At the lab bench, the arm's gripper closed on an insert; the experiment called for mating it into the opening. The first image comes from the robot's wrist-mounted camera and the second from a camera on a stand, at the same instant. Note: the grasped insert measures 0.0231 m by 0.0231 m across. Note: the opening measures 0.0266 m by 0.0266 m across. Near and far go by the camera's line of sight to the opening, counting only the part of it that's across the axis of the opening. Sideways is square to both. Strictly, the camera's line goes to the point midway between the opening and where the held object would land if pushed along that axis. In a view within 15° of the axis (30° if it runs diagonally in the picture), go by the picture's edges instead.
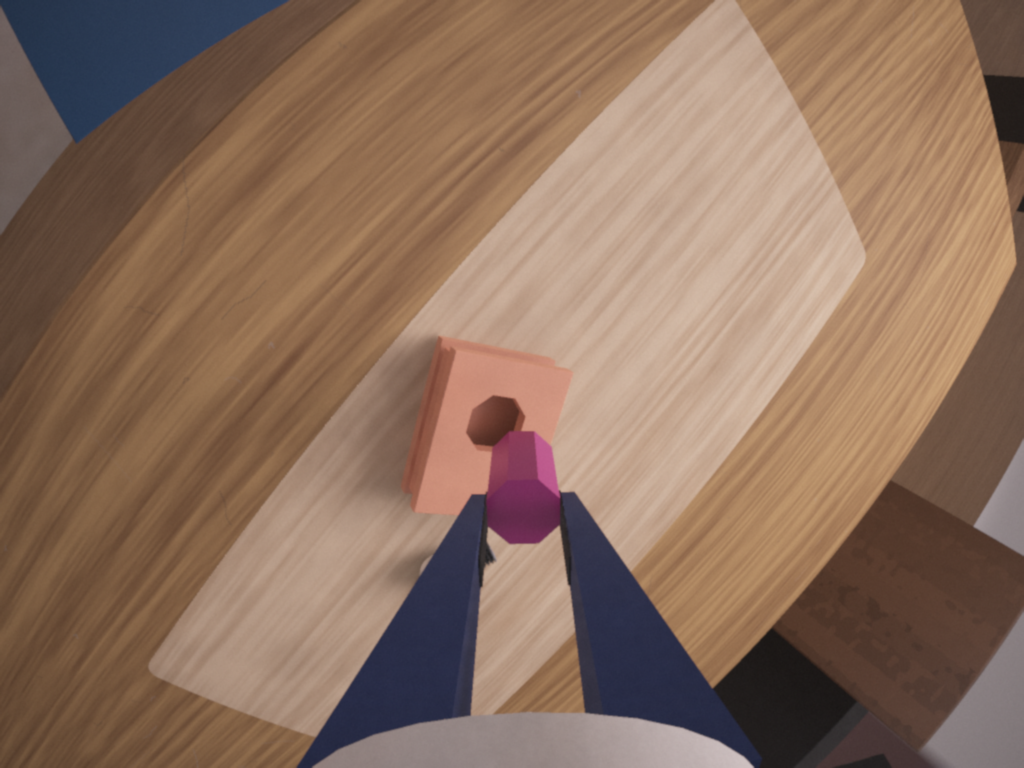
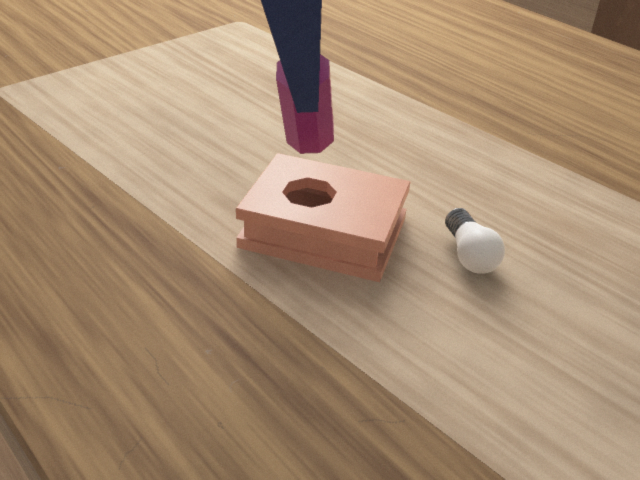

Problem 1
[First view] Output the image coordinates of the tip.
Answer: [522, 459]
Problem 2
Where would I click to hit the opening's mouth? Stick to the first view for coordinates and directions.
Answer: [496, 424]
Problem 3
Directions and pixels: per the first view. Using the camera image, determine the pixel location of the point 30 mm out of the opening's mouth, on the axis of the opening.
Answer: [524, 453]
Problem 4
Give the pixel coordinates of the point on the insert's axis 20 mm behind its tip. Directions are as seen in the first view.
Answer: [522, 479]
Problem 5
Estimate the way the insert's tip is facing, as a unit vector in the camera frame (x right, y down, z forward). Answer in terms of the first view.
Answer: [0.01, -0.25, 0.97]
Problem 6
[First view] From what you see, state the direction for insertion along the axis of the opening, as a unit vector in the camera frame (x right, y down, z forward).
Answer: [-0.40, -0.32, 0.86]
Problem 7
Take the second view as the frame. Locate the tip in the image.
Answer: [310, 134]
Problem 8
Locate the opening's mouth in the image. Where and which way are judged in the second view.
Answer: [309, 192]
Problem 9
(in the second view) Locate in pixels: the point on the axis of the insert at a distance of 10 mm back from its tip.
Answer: [308, 121]
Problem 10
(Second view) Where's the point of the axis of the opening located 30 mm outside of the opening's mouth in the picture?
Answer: [312, 141]
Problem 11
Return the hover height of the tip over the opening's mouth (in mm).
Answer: 36.1 mm
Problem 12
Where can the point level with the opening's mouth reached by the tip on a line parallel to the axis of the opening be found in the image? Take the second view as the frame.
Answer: [307, 195]
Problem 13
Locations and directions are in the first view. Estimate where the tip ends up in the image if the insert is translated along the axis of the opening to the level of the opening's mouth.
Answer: [488, 423]
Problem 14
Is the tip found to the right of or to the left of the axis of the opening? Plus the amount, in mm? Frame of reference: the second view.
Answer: Left, 1.0 mm
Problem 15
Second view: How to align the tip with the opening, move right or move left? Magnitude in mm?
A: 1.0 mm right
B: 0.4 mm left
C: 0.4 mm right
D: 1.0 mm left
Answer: A
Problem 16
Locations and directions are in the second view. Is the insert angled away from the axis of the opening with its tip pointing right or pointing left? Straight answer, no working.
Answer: Right
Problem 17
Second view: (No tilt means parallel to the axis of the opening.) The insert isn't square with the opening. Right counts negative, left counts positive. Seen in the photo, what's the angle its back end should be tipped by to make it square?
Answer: -6°
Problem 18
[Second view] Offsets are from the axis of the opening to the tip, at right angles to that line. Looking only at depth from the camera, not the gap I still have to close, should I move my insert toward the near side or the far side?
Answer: Toward the far side.
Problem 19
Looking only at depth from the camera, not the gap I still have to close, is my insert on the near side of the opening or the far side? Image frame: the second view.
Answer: It's on the near side.
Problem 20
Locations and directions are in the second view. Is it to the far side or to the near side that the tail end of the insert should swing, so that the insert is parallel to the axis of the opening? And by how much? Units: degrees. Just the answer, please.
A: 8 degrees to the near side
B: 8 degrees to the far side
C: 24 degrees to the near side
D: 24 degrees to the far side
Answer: D
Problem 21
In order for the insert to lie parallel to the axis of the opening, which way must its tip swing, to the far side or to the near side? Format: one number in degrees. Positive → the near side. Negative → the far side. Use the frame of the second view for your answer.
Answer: 24
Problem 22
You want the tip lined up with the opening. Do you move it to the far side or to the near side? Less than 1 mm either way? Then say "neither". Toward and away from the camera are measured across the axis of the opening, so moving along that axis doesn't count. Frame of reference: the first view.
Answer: Far side
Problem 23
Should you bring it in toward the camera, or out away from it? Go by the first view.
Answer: Out away from it
